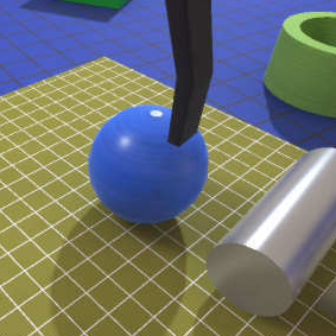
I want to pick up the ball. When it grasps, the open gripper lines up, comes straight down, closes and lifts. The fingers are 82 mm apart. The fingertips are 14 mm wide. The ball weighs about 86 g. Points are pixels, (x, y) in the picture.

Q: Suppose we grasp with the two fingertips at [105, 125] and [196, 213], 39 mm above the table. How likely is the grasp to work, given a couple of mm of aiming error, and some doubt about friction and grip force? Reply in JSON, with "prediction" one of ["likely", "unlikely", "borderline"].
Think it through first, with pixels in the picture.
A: Way in: clear.
The fingers overlap it by 26 mm from their tips.
Width at the pads: 62 mm
Once gripped, the pads press on it about 10° from head-on.
Weight: about 86 g
Center of mass: [146, 164], 6 mm horizontally from the middle of where it's gripped
The pads can hold that.
Answer: {"prediction": "likely"}
